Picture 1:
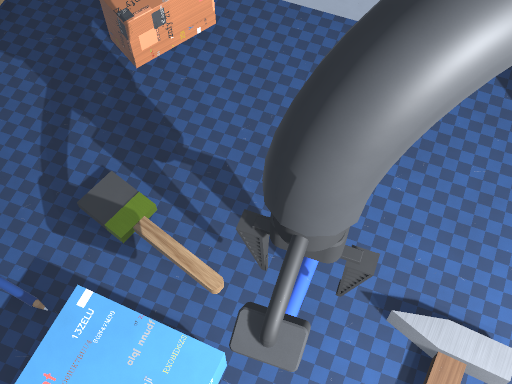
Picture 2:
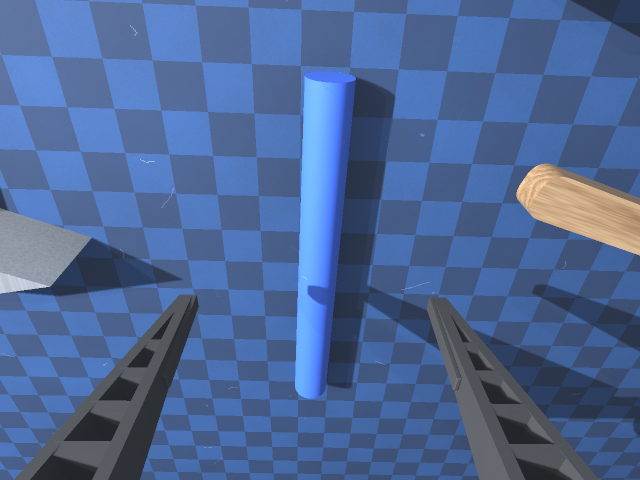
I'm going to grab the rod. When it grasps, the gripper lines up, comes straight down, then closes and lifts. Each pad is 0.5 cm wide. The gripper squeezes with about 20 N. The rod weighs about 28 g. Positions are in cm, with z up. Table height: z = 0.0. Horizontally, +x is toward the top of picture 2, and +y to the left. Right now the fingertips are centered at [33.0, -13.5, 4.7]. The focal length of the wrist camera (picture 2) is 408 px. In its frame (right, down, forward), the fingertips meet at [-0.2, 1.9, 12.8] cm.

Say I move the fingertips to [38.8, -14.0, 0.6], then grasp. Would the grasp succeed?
Yes.

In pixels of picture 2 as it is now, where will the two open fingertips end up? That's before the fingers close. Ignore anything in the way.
[215, 76] and [440, 80]
